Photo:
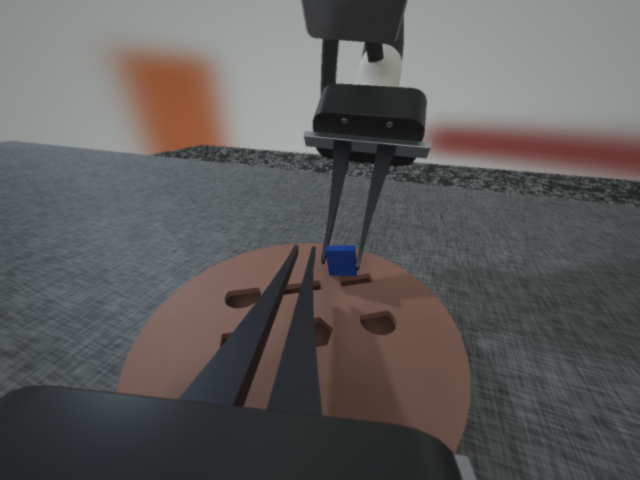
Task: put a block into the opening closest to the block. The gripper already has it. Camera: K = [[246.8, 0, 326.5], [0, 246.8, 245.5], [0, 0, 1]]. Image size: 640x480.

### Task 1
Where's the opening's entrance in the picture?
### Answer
(356, 279)
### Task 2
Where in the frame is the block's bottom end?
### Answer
(343, 273)
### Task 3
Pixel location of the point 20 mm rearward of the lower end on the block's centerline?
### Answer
(340, 248)
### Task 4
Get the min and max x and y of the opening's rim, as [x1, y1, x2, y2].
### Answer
[338, 273, 374, 286]
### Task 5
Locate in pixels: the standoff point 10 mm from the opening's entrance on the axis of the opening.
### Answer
(357, 267)
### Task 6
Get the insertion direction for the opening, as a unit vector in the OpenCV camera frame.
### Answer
[-0.02, 0.86, 0.51]
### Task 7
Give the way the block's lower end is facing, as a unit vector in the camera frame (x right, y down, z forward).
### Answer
[0.14, 0.84, 0.53]
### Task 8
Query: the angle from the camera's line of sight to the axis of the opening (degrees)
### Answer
52 deg
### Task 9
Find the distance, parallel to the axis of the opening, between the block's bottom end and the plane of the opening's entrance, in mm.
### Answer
1.7 mm
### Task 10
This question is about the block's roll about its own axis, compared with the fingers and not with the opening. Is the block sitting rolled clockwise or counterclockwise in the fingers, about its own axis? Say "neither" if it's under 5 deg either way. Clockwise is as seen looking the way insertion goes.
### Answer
neither
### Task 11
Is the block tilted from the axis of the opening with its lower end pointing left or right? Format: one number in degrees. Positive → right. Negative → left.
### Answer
9
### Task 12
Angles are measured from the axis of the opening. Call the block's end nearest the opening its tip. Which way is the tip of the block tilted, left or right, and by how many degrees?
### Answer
Right, 9 degrees
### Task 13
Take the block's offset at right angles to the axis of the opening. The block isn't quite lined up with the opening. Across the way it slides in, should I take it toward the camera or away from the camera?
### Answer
toward
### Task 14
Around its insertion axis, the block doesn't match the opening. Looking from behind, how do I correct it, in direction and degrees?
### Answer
Counter-clockwise by 26°
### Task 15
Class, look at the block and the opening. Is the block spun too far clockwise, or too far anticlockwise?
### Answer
clockwise
